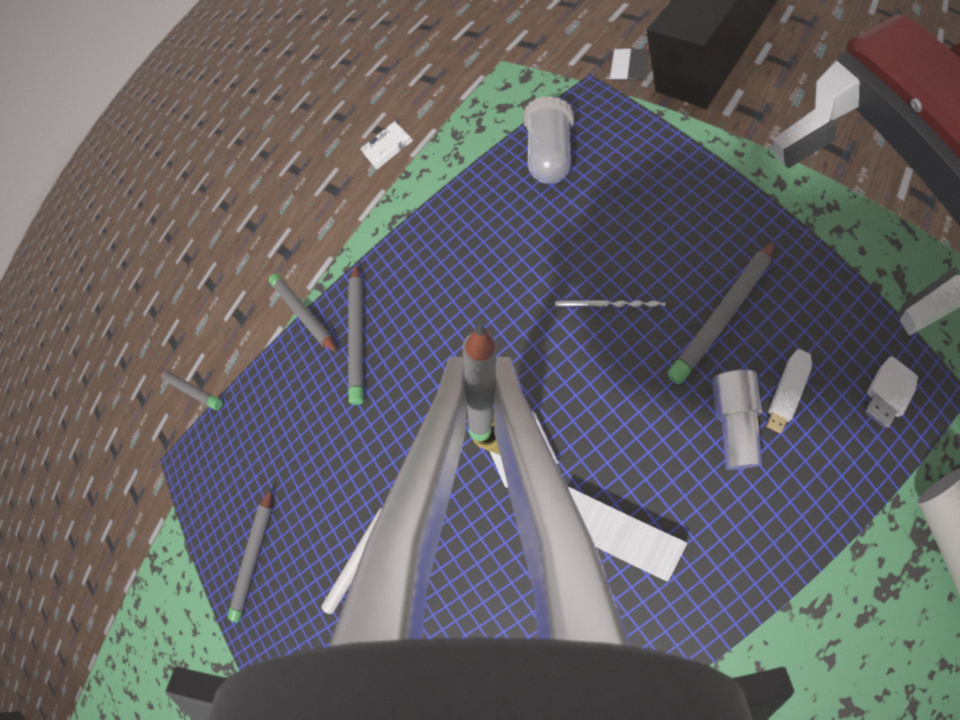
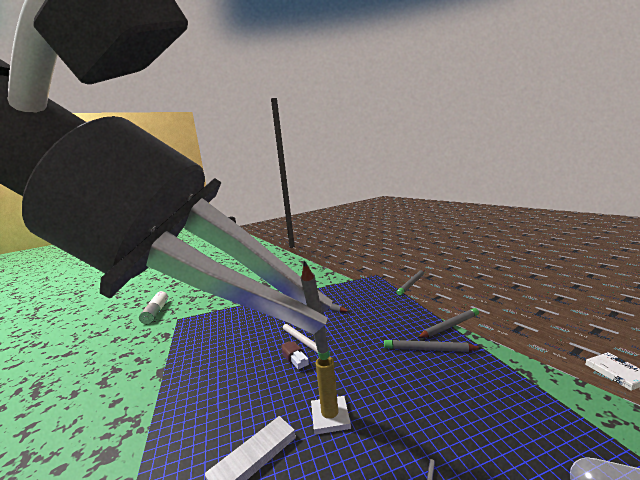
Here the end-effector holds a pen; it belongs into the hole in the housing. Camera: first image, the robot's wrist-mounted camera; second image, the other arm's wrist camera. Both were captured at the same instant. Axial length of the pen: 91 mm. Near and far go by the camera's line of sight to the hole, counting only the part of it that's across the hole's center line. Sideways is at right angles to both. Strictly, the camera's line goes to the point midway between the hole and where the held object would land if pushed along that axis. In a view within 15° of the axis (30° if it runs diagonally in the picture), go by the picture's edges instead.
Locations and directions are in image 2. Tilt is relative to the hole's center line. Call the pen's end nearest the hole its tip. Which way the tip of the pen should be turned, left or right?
It should be turned to the left.

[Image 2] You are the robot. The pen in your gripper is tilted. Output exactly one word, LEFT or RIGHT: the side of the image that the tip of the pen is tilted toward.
RIGHT

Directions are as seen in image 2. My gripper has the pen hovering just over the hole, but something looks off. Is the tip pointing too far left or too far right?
Too far right.

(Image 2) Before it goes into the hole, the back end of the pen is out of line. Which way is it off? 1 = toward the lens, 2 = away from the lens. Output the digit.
1

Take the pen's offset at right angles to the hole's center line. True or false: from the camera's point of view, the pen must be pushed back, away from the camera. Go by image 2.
False

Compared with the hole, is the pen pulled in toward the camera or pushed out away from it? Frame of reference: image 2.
Pushed out
